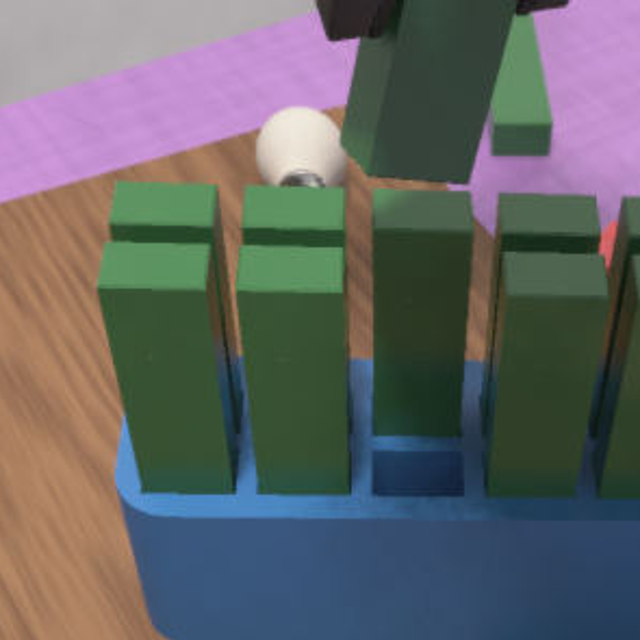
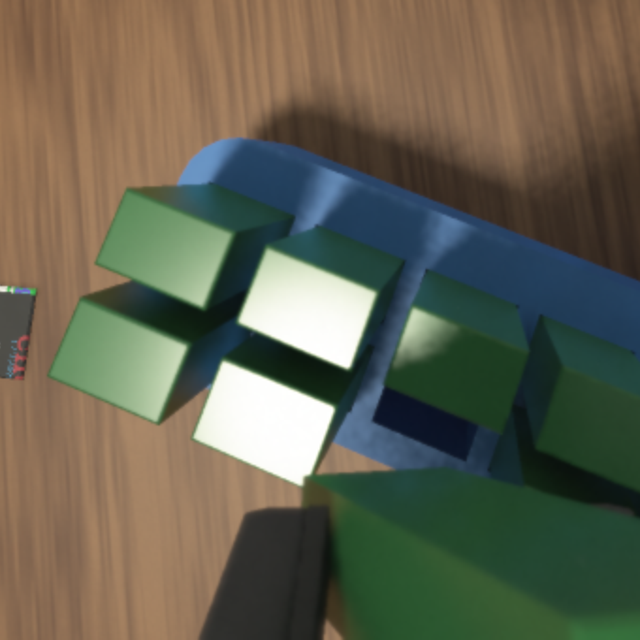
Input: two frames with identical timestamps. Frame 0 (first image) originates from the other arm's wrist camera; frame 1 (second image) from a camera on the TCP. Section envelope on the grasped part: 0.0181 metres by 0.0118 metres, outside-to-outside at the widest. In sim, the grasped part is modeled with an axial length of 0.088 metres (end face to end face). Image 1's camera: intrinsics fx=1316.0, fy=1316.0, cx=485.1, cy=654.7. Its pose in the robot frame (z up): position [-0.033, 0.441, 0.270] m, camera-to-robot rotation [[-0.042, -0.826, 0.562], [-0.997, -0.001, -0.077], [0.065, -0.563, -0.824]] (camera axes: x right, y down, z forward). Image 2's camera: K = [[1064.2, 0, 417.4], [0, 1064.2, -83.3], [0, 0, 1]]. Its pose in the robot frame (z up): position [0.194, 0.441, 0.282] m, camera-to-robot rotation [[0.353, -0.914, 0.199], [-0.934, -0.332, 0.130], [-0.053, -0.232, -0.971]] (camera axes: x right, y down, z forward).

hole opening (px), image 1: [417, 473]
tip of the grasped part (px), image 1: [403, 166]
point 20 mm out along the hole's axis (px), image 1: [420, 403]
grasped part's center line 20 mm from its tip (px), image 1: [433, 36]
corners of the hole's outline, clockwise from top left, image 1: [371, 450], [462, 451], [464, 497], [371, 496]
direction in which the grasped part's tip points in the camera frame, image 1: [-0.26, 0.75, 0.61]
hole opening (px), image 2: [430, 407]
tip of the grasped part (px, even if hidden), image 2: [375, 525]
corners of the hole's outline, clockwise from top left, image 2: [395, 354], [489, 393], [466, 462], [371, 421]
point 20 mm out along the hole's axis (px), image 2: [425, 433]
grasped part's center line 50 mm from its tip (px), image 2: [506, 601]
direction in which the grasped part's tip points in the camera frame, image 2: [-0.24, 0.39, 0.89]
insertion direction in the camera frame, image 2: [0.05, 0.23, 0.97]
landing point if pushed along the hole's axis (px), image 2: [410, 399]
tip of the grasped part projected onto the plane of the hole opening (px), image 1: [398, 473]

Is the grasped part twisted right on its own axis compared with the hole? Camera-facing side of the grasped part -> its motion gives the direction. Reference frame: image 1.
yes

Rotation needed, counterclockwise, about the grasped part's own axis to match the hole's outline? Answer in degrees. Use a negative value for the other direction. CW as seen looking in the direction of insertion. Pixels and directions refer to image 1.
-22

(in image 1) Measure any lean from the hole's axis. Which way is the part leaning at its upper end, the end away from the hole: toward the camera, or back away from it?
Back away from it

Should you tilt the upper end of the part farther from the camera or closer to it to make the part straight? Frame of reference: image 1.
closer
